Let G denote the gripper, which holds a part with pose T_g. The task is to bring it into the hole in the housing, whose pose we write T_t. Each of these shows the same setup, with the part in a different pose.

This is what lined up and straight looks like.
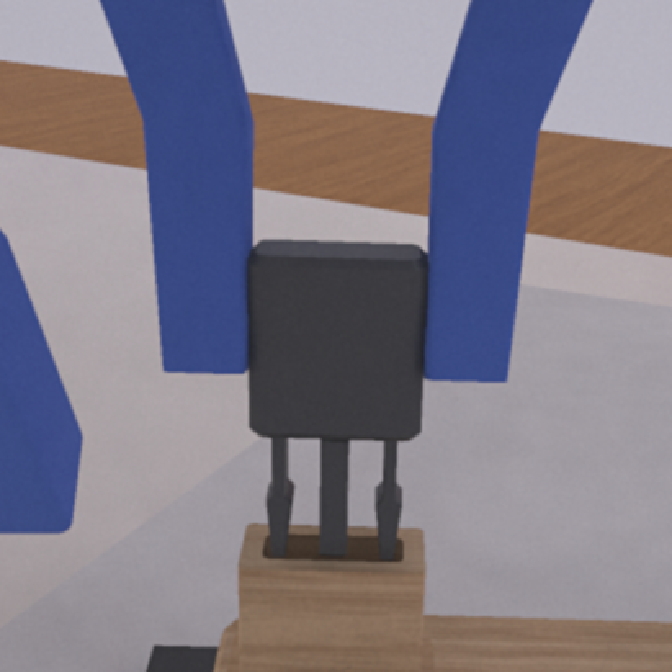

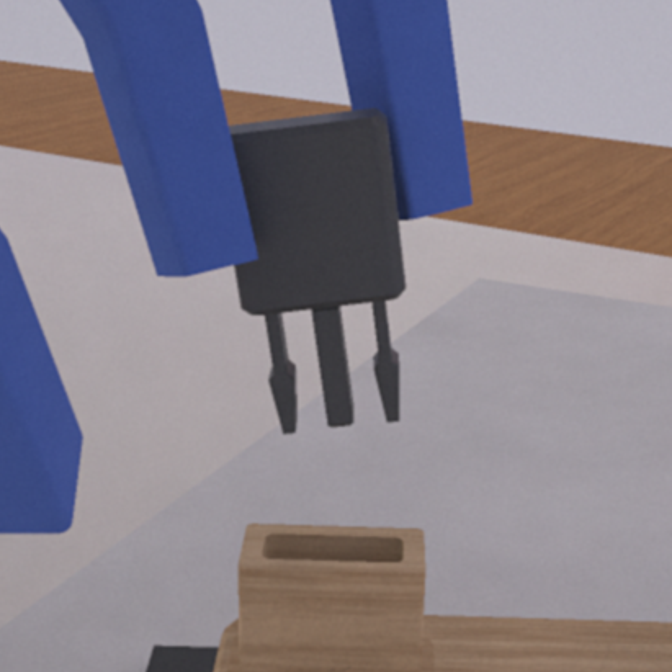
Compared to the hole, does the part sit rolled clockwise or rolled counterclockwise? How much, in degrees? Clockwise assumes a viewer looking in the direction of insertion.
counterclockwise, 1°
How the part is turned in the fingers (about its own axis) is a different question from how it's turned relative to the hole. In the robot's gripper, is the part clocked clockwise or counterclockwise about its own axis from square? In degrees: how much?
clockwise, 30°
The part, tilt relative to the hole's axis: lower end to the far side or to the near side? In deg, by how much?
near side, 1°
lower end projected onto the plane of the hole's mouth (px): (339, 507)

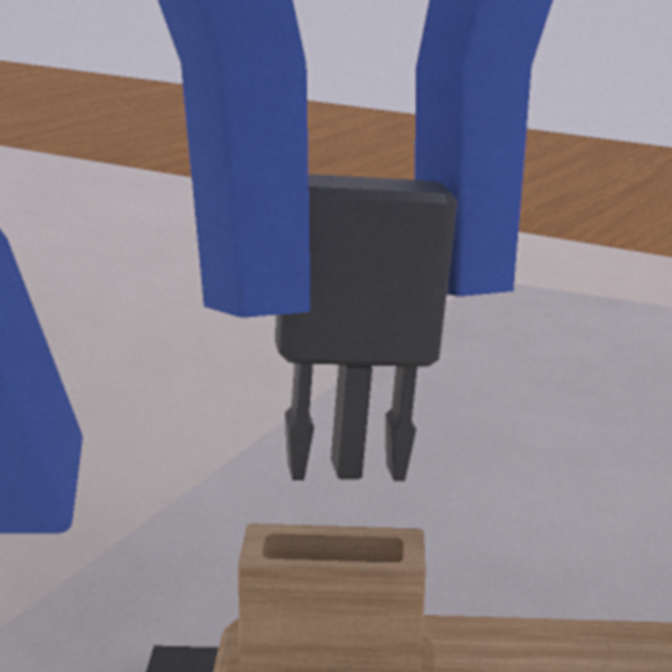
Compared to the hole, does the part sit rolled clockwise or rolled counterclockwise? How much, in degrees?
counterclockwise, 11°
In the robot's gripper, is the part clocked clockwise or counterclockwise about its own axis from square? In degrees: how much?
clockwise, 22°
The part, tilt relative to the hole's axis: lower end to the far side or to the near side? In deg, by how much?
near side, 1°
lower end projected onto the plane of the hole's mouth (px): (345, 506)

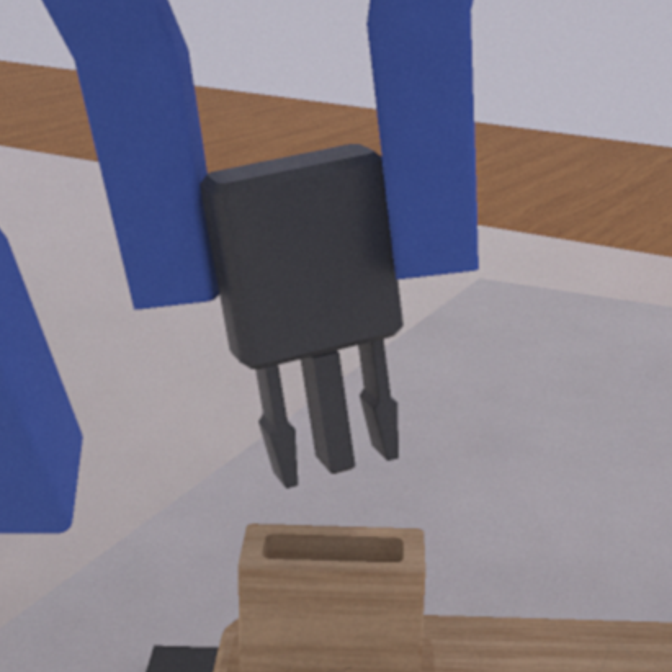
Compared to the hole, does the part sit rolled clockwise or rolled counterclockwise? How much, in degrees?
counterclockwise, 21°
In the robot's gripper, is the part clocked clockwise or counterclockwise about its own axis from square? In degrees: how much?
counterclockwise, 21°
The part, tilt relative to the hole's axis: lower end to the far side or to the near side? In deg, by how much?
far side, 1°
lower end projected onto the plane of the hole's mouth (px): (334, 532)
